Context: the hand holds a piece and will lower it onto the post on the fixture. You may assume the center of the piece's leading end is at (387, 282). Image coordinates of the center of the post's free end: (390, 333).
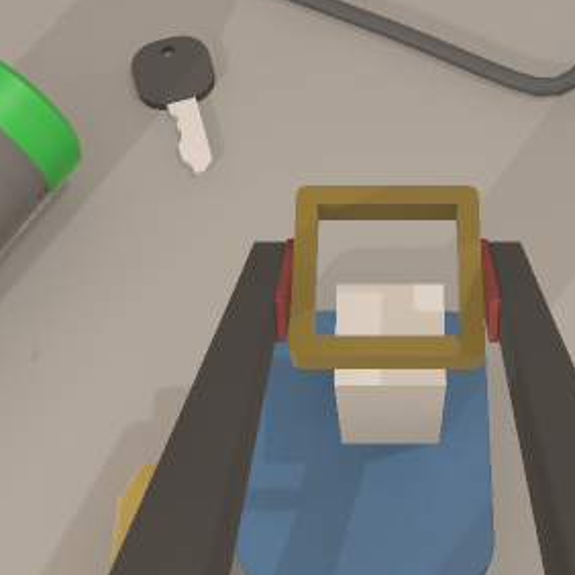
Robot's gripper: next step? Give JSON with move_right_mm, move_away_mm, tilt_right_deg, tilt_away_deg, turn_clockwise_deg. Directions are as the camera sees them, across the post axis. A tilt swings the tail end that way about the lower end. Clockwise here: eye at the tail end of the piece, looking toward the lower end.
{"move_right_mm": 0.5, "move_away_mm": 0.4, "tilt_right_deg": 0, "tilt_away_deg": 0, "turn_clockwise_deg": 0}
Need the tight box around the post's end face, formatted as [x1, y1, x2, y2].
[334, 284, 446, 385]
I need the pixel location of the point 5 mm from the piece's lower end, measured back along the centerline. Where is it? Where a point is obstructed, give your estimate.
(387, 270)
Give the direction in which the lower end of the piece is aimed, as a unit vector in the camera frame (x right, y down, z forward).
[0.00, 0.48, 0.88]
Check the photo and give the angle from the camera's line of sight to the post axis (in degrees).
23°
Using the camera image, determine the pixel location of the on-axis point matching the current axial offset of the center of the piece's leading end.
(390, 280)
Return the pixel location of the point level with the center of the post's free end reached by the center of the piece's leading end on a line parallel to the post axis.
(387, 335)
